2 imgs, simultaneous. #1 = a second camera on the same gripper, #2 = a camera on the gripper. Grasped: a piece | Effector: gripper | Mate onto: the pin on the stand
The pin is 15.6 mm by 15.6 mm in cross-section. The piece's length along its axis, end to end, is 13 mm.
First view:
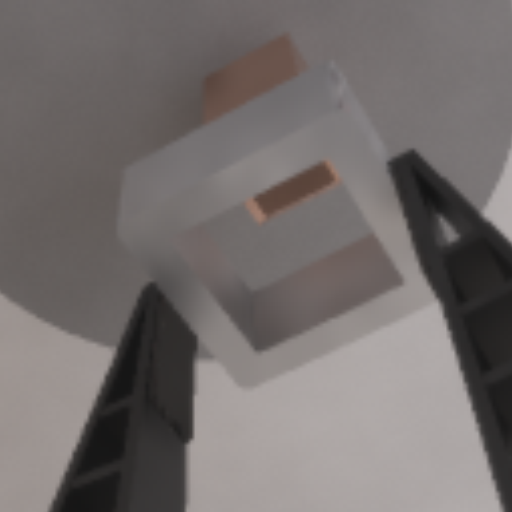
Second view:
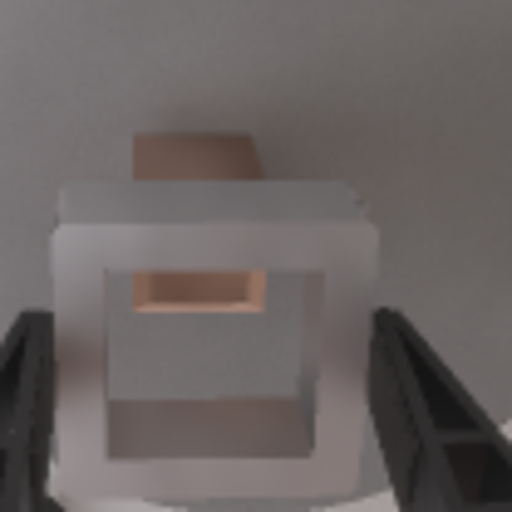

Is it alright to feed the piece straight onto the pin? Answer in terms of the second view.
Yes. It's lined up and straight, so push it straight on.
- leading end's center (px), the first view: (282, 204)
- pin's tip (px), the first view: (281, 169)
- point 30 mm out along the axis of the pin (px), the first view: (303, 301)
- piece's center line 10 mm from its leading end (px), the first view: (288, 248)
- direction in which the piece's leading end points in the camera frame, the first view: [-0.04, -0.44, 0.90]
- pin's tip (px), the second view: (200, 258)
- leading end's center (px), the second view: (205, 314)
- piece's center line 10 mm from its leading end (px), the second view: (211, 355)
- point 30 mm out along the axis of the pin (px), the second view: (215, 379)
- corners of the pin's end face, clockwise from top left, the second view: (150, 211), (252, 211), (248, 303), (150, 303)
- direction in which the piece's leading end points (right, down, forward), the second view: [-0.01, -0.30, 0.95]
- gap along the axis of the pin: 11.5 mm
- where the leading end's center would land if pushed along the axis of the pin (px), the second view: (200, 272)
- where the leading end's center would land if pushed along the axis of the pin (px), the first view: (275, 160)
